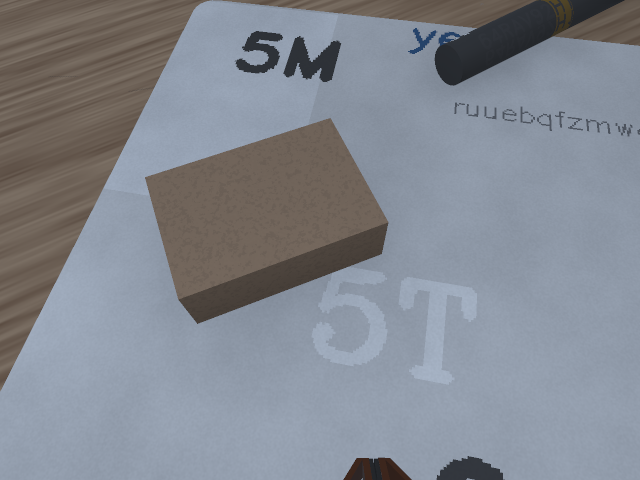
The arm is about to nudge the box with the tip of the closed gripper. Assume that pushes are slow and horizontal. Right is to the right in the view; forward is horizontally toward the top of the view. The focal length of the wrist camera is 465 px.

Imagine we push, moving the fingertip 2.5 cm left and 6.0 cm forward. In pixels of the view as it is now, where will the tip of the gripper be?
(279, 241)

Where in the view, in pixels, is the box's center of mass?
(266, 216)

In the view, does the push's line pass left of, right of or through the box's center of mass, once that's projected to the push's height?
Through it

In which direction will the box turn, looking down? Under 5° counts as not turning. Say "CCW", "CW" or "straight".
straight
